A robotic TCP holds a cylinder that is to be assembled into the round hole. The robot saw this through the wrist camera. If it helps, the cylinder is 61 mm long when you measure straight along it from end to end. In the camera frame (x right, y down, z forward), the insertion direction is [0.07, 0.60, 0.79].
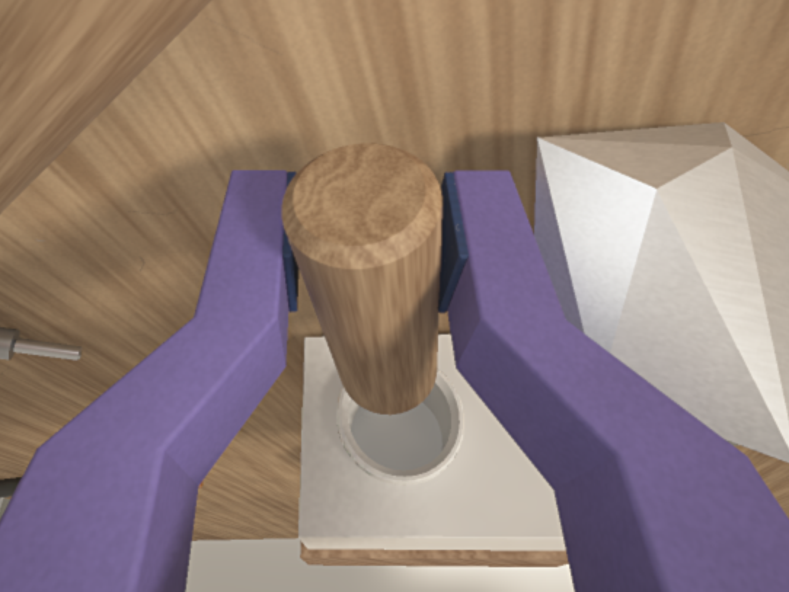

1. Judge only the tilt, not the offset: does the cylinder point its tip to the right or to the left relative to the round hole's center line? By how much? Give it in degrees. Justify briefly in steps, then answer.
Tip at (387, 368)
50 mm back along its center line: (366, 238)
If it were straight, that would be at (399, 236)
The difference has a component of 32.4 px to the left
At about 6.99 px/mm, that's 32.4 / 6.99 = 4.6 mm
Its tail end leans asin(4.6 / 50) = 5° that way, so its tip points to the right
So: Right, 5°
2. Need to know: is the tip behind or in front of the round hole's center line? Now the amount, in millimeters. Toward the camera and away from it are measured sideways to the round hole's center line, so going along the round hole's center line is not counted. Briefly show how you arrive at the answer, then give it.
Tip at (387, 368), round hole at (399, 412)
Gap along the axis ≈ 21.6 mm
Pushed straight in, it lands at (385, 401)
Its miss has a component of 8.9 px away from the viewer
Scale that way ≈ 4.02 px/mm
Offset = 8.9 / 4.02 = 2.2 mm
So: Behind, 2.2 mm
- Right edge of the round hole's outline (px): (452, 422)
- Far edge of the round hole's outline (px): (405, 364)
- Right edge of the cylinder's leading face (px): (427, 373)
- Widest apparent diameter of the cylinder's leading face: 78 px
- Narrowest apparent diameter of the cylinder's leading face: 75 px
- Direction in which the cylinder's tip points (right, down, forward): [0.16, 0.60, 0.78]
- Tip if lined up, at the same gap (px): (404, 381)
